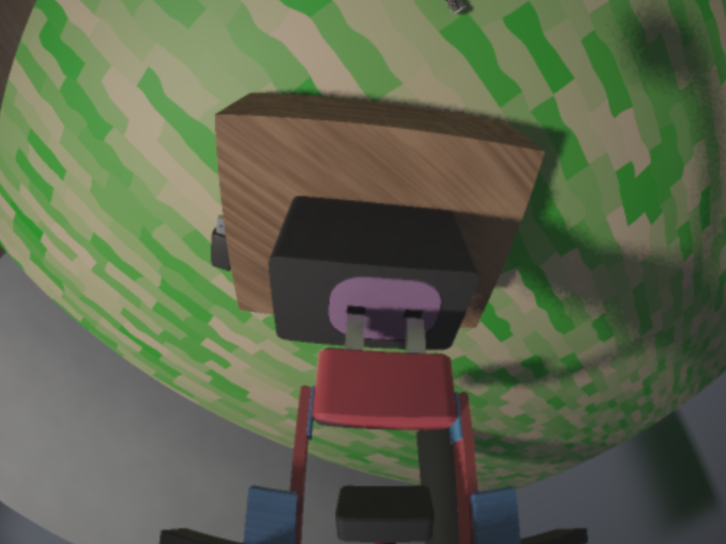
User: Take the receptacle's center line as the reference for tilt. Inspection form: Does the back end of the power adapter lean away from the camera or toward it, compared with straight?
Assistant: The back end leans 11° away from the camera.

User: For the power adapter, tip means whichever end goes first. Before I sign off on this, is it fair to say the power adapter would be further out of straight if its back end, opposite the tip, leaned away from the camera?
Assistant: Yes

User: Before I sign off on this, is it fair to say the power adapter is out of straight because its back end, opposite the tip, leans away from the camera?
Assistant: Yes

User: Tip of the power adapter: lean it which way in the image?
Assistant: Left

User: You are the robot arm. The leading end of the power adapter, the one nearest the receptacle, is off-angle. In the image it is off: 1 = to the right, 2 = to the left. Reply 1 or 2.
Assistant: 1
